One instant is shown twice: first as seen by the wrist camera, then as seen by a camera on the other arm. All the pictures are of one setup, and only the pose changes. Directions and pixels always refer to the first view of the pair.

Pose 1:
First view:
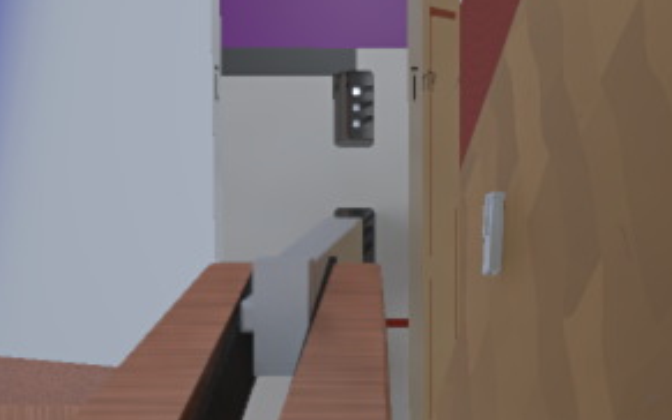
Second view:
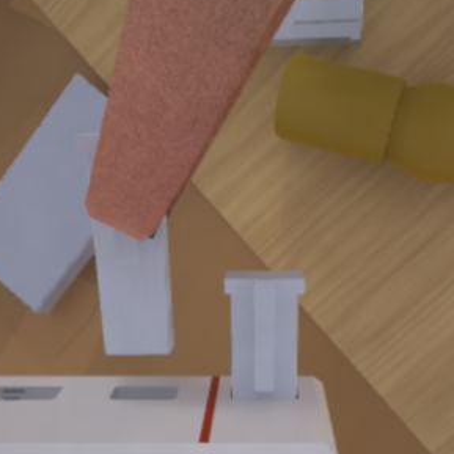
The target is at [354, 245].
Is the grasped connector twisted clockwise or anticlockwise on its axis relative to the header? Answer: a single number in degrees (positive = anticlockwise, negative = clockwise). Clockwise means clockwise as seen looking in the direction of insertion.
0
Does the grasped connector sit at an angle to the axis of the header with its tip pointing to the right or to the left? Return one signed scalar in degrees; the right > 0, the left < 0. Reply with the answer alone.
0
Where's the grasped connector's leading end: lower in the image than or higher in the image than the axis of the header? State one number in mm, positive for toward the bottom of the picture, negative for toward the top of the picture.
-0.2
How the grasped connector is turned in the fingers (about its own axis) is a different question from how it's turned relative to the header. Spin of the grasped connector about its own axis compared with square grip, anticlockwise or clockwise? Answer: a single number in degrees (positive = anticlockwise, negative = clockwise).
0
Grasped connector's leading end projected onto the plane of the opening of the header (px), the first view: [354, 243]
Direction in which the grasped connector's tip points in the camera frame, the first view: [0.01, -0.04, 1.00]

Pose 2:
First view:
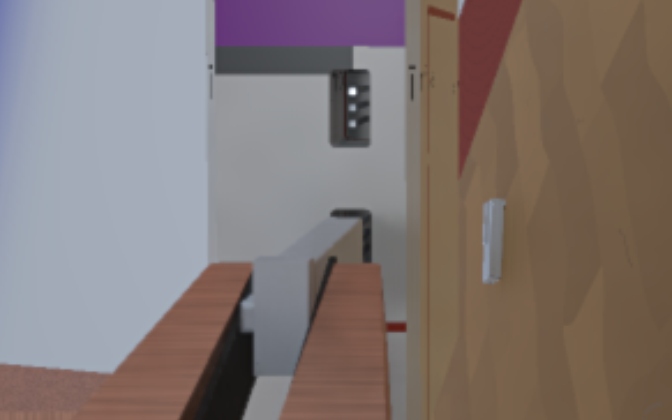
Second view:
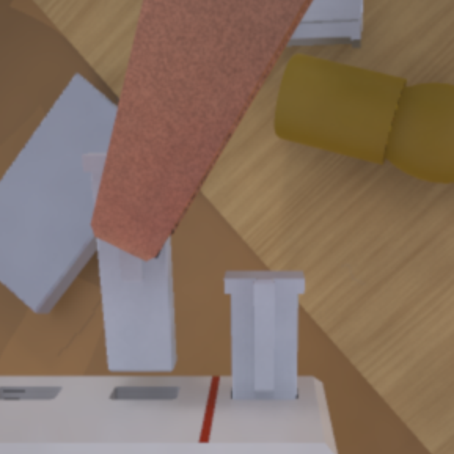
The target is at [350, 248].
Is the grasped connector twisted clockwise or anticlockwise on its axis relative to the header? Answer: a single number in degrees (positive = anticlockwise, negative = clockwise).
0
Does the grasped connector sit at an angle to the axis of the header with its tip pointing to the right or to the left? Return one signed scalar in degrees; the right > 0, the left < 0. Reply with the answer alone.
0
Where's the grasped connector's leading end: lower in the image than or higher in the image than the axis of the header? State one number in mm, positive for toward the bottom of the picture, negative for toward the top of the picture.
0.0
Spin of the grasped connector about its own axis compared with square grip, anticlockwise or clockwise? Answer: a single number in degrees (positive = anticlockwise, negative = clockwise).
0
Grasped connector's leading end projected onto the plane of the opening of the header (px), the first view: [350, 248]
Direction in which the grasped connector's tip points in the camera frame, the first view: [0.01, -0.04, 1.00]

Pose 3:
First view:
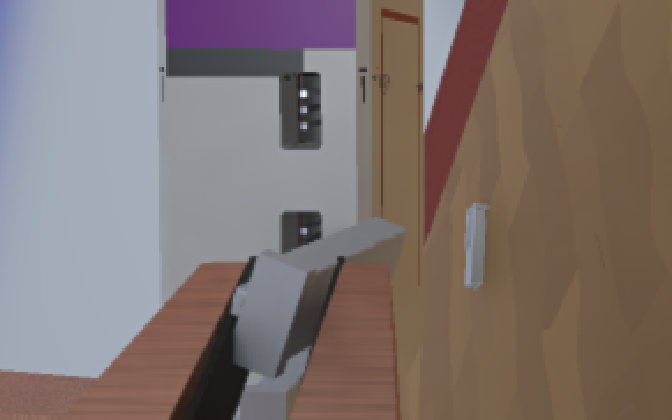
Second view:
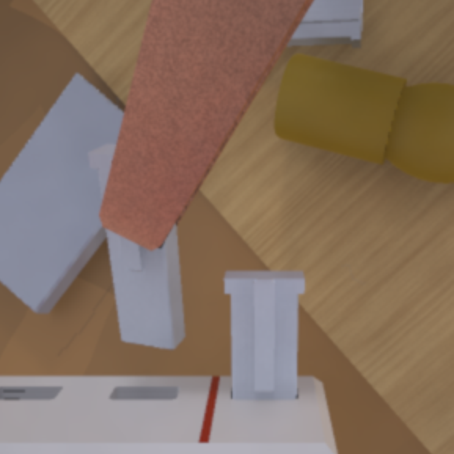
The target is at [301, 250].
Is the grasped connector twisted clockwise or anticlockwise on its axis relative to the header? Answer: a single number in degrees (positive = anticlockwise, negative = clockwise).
-18
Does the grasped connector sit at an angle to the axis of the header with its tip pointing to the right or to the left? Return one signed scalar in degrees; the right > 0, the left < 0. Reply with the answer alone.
+12
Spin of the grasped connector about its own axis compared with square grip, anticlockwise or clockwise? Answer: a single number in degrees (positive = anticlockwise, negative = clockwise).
-19
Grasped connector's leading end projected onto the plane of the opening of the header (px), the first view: [386, 250]
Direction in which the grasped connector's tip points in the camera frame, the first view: [0.21, -0.03, 0.98]

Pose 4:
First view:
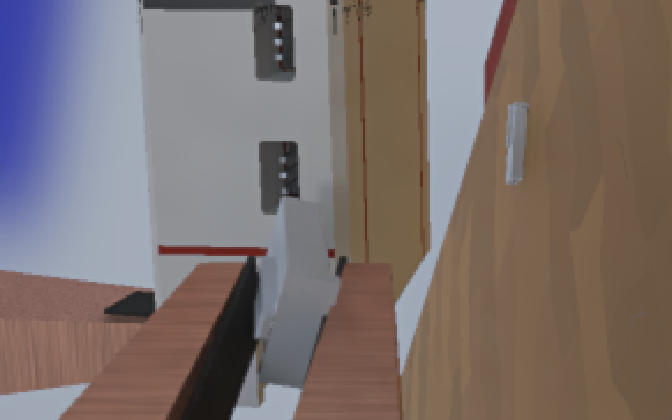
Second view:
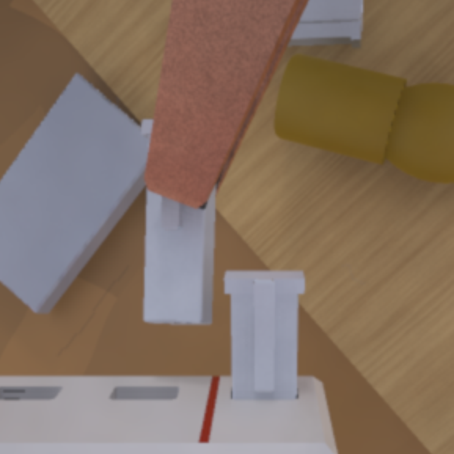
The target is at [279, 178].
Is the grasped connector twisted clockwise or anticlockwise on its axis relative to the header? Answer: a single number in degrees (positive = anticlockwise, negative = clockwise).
-17
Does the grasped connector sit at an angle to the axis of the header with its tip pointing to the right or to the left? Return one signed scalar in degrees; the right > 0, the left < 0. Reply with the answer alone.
-20
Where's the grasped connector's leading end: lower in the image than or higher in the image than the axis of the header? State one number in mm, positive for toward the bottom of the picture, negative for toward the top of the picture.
+4.6
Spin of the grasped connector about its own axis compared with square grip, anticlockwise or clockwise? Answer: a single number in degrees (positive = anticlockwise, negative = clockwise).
-17
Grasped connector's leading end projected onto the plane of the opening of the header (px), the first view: [314, 214]
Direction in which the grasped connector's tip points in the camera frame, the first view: [-0.26, -0.18, 0.95]

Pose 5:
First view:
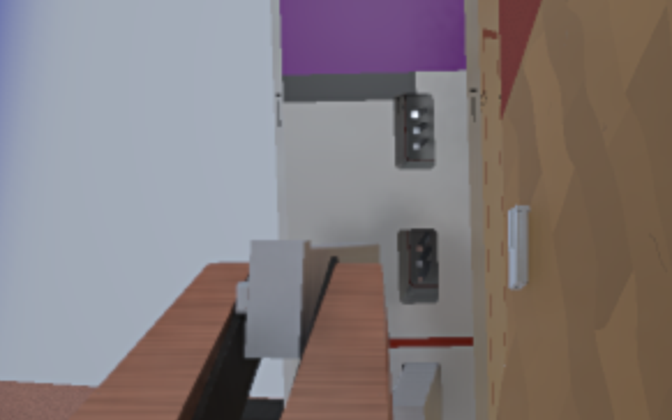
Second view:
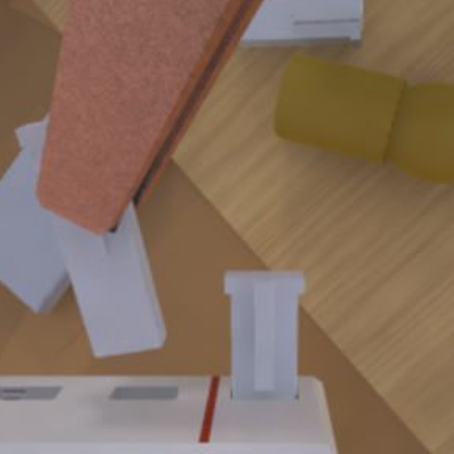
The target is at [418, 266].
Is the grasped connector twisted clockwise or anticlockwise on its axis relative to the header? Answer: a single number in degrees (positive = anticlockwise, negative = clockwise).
-2
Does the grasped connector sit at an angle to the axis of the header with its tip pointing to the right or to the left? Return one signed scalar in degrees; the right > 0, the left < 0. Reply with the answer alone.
+5
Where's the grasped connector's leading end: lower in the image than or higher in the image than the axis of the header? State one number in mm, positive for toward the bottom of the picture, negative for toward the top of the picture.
-0.2
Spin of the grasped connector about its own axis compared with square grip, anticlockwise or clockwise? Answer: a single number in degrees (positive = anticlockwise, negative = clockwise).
-1
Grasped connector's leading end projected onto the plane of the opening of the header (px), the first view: [373, 265]
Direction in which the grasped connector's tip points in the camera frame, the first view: [0.10, 0.13, 0.99]
